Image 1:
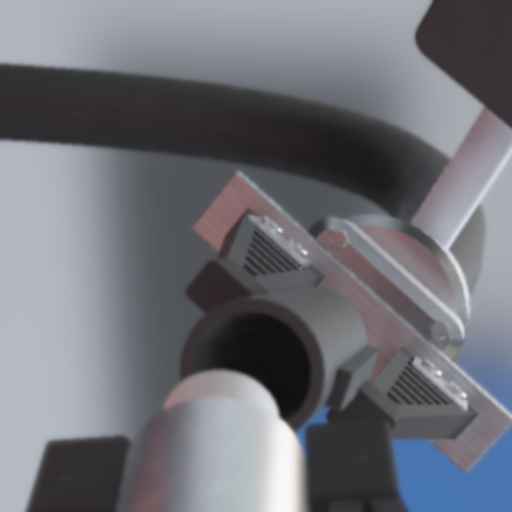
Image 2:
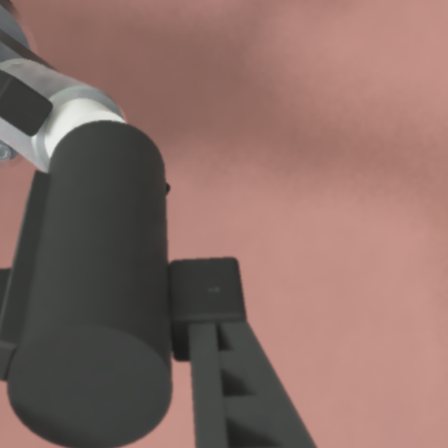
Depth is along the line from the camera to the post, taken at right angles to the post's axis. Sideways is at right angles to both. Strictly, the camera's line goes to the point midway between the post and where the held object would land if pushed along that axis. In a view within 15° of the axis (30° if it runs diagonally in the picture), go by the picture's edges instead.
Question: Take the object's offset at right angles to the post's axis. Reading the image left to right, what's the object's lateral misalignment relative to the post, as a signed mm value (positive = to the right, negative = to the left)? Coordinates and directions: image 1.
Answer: +3.6 mm
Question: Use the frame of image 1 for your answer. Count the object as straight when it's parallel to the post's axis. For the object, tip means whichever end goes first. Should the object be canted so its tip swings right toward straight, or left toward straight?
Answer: Right
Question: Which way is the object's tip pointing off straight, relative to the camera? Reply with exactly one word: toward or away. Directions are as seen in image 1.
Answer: toward
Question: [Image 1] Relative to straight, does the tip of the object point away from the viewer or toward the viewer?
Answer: toward
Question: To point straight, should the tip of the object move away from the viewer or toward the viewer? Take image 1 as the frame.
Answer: away
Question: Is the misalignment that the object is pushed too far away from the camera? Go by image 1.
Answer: Yes
